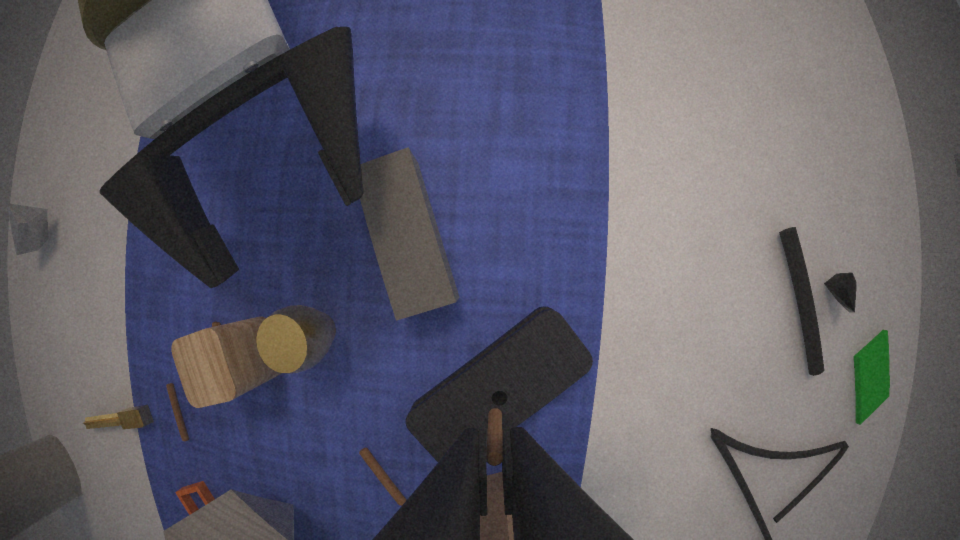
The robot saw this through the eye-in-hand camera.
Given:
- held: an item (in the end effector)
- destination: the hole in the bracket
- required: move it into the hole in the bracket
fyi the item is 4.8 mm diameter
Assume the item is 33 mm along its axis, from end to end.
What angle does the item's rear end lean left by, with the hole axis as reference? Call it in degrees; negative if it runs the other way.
2
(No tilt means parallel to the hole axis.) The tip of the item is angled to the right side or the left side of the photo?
It is angled to the right side.
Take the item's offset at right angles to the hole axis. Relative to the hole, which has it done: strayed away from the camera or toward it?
away
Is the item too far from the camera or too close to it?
Too far from the camera, by 1.8 mm.
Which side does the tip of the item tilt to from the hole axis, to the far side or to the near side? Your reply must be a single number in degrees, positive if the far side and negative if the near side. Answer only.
-3
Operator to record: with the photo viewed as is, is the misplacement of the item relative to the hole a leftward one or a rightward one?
Leftward
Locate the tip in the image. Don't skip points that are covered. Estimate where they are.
(495, 413)
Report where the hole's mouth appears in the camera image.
(499, 398)
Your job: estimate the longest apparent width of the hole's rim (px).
16
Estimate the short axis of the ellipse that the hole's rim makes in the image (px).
15
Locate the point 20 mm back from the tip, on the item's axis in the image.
(494, 439)
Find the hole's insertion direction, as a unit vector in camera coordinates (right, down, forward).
[0.01, -0.01, 1.00]
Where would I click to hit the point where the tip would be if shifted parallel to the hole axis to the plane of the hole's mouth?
(494, 403)
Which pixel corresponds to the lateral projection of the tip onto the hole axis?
(500, 408)
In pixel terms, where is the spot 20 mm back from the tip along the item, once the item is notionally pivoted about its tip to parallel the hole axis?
(497, 436)
